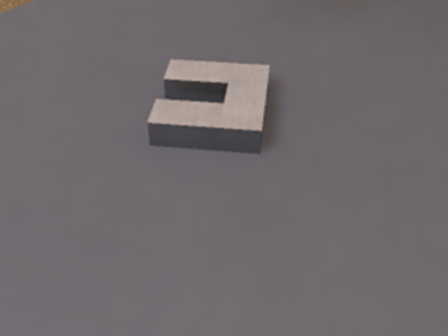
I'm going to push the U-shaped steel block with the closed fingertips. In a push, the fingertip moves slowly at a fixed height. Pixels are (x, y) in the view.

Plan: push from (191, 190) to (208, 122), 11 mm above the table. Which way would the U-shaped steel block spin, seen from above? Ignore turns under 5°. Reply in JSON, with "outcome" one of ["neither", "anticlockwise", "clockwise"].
{"outcome": "neither"}
